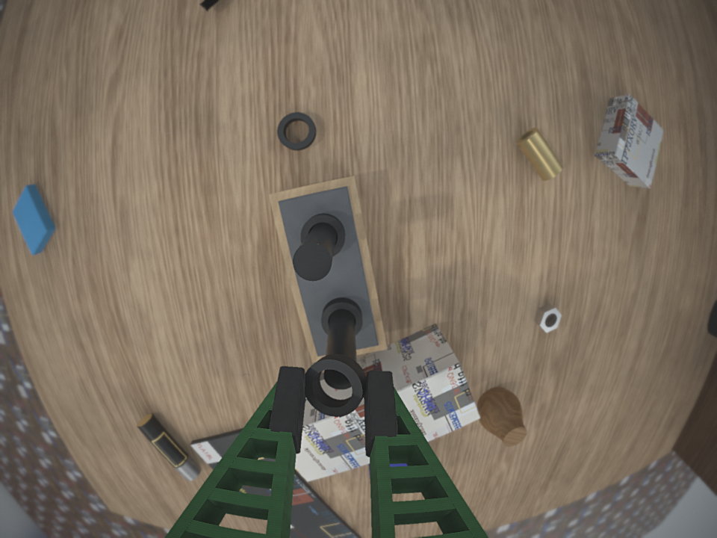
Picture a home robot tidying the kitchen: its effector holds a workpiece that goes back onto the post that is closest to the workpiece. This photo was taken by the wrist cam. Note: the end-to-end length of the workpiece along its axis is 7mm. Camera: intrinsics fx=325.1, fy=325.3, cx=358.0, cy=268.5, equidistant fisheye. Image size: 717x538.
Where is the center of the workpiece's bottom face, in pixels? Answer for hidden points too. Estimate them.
x=338, y=381
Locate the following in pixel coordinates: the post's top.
x=340, y=376
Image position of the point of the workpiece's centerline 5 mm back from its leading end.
x=334, y=386
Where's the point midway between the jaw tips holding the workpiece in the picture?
x=335, y=381
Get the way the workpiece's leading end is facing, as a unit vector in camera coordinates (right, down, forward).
[0.24, -0.01, 0.97]
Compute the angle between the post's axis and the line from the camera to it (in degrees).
34 degrees
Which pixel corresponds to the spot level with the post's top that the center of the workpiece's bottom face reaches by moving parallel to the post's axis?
x=338, y=375
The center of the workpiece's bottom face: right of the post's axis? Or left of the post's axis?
Left
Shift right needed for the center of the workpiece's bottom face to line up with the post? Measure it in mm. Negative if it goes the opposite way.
+0.8
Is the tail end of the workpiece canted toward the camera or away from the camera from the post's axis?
Toward
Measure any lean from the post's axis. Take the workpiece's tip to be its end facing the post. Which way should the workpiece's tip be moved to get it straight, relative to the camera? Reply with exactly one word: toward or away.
toward
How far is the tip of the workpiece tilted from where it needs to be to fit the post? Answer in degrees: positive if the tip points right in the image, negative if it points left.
+16°
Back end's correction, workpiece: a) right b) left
a
